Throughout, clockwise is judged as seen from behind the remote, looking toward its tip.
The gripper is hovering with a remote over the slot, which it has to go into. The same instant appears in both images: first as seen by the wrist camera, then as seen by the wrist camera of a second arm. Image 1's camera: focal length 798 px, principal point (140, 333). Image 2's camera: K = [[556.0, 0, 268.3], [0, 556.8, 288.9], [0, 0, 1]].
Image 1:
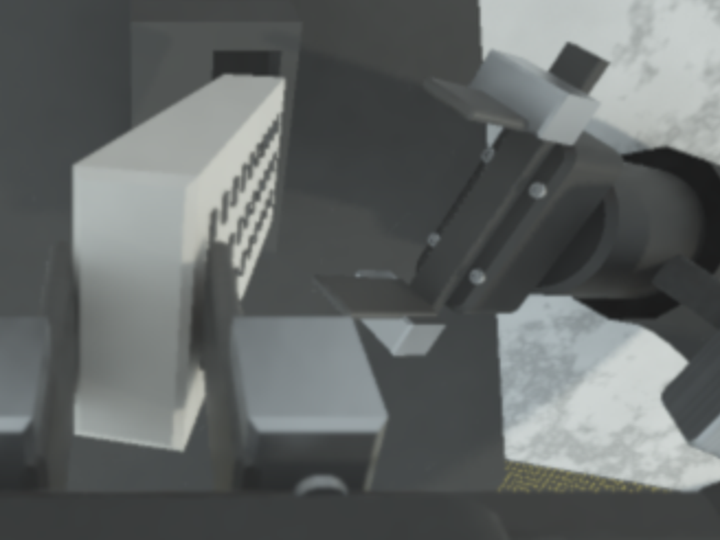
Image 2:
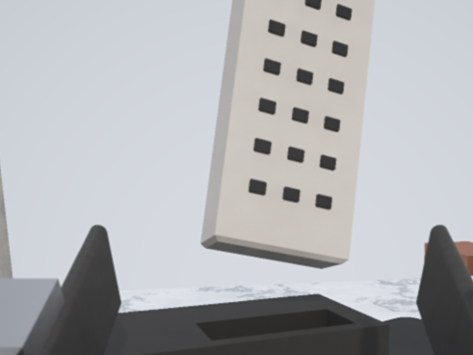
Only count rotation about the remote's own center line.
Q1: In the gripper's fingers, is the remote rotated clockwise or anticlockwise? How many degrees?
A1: 2° clockwise
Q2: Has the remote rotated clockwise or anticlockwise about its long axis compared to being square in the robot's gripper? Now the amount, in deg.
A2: 2° clockwise
